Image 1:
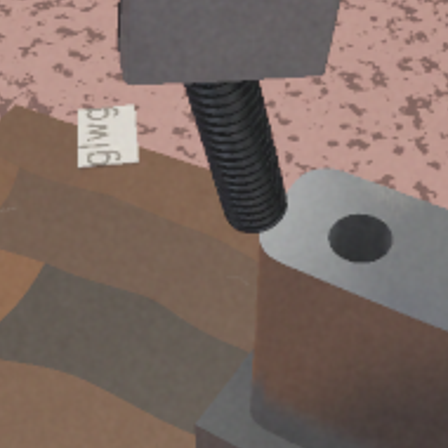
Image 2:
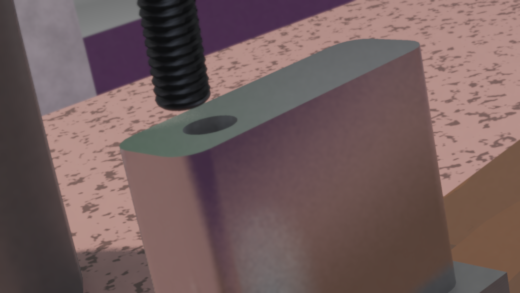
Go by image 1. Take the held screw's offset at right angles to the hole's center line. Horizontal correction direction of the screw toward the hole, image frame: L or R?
R
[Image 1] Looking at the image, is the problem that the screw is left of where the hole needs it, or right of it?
It's left of it.
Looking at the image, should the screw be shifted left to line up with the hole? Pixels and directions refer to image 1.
No
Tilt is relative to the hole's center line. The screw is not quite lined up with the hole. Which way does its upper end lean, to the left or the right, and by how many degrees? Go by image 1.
To the left, 9°
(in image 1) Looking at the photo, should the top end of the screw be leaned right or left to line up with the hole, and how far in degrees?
Right, 9°
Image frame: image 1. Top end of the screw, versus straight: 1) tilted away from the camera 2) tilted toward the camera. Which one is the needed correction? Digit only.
1
